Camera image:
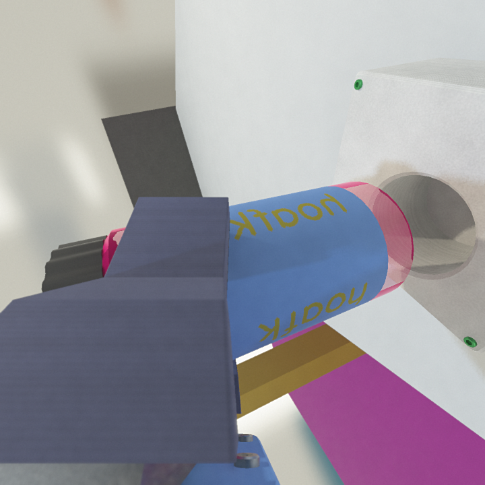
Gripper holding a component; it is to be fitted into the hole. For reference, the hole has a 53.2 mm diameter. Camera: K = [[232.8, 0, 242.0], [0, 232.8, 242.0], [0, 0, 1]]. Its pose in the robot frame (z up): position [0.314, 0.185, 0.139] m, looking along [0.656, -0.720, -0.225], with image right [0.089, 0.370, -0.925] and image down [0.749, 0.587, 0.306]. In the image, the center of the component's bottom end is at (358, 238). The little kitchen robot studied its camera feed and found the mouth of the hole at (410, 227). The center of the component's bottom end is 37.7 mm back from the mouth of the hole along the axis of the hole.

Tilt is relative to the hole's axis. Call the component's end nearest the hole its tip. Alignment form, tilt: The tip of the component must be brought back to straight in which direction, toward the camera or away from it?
The tip must be brought back 6° toward the camera.
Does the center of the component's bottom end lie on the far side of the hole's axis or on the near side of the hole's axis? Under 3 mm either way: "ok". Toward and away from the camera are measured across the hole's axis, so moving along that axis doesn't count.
near side
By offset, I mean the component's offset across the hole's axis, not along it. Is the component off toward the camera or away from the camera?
toward the camera
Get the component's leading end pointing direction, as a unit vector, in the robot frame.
[0.11, -0.03, -0.99]
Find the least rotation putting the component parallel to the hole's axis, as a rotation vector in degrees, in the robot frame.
[2, 6, 0]
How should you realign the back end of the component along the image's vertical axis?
Tilt it down
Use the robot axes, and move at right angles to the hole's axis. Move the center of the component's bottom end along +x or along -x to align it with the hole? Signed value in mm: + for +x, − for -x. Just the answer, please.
8.8
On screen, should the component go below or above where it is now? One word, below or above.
below
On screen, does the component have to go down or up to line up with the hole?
Down
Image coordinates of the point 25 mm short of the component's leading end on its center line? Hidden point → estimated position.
(313, 252)
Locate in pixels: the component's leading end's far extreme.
(327, 250)
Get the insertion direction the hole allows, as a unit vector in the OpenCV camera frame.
[0.92, -0.31, 0.22]
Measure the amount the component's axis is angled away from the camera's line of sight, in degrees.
46
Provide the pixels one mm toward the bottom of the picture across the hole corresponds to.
2.0
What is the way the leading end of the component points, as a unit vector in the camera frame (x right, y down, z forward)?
[0.92, -0.24, 0.32]
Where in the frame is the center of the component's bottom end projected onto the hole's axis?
(351, 250)
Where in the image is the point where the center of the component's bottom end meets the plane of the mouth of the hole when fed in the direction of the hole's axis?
(420, 215)
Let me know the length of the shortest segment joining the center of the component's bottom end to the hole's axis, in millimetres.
8.9
